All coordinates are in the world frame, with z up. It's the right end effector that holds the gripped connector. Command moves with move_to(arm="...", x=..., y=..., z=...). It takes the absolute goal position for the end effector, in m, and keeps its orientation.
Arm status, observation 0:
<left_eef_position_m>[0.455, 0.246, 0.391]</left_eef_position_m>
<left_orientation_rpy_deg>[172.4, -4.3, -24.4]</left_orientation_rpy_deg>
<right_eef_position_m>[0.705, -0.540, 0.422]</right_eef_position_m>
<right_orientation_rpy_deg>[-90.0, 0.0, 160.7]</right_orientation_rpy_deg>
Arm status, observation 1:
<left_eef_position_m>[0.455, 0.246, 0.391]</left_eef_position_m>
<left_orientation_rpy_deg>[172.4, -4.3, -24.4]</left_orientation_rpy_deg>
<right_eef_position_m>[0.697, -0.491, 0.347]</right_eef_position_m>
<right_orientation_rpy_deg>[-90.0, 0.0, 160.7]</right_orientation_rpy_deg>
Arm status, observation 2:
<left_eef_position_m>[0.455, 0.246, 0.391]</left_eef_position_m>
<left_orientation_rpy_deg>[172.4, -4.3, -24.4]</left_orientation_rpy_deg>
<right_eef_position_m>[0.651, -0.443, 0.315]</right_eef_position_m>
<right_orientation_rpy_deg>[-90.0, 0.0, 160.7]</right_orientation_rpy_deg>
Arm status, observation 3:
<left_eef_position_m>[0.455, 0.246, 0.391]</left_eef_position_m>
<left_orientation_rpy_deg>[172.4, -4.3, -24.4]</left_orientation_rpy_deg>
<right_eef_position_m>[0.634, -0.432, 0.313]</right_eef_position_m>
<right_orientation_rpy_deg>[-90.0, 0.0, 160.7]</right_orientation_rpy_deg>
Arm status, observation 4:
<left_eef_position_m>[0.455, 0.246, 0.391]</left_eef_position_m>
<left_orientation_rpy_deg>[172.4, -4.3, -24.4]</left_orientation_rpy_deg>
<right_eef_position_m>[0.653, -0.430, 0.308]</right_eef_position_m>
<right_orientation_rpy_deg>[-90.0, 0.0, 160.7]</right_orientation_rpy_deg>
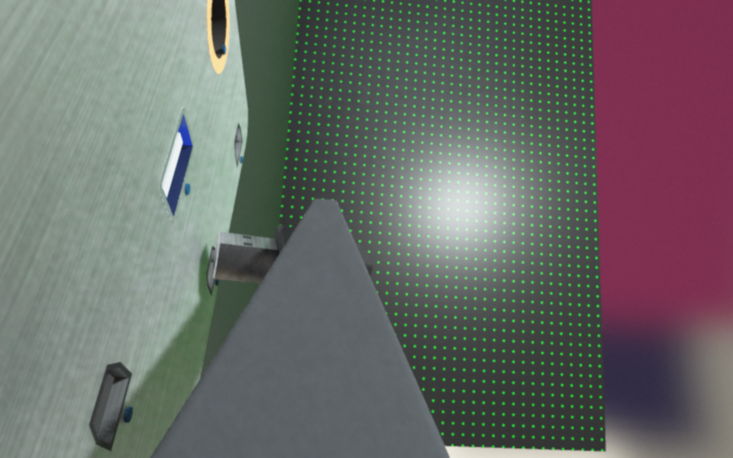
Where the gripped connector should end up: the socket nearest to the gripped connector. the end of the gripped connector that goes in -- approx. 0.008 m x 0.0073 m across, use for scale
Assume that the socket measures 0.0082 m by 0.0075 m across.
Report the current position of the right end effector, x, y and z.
[0.653, -0.430, 0.308]
